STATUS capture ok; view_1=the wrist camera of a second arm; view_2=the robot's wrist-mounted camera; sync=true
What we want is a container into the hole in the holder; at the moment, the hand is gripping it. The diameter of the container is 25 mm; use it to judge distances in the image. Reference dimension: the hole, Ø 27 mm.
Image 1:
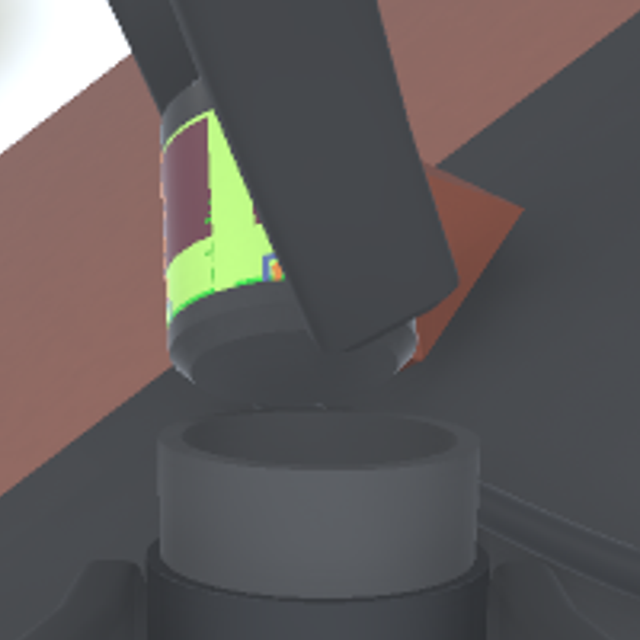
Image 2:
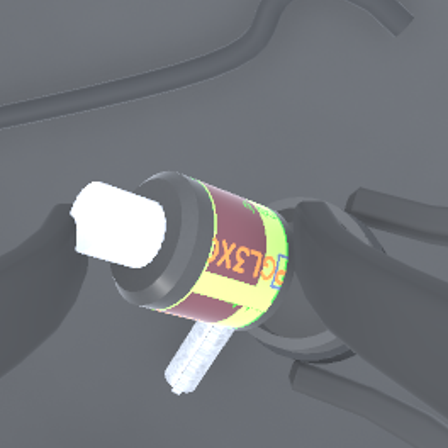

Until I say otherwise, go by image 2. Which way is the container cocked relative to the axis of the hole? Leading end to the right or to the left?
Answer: Right
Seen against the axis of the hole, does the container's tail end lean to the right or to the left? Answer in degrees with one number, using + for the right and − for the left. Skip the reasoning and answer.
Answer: -29
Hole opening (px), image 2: [295, 271]
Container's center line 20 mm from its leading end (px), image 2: [179, 245]
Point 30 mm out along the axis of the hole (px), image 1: [324, 110]
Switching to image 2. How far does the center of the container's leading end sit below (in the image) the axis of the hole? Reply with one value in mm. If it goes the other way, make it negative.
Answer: 0.2
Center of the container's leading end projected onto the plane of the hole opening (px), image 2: [262, 274]
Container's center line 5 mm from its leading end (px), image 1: [292, 323]
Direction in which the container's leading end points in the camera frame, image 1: [0.06, 0.98, -0.18]
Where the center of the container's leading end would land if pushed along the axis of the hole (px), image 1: [294, 423]
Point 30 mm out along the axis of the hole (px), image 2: [255, 242]
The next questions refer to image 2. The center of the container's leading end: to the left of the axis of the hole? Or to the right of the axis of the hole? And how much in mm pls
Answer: 6.9 mm left
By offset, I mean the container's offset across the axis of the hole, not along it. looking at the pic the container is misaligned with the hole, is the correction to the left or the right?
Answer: to the right
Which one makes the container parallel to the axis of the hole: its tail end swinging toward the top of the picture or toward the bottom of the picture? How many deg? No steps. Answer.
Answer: 7 deg down
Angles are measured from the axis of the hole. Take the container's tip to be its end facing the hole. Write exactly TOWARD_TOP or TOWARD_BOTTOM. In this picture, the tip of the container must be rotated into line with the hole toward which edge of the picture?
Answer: TOWARD_TOP
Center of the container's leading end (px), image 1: [294, 370]
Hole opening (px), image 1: [319, 435]
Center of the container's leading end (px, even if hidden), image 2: [255, 270]
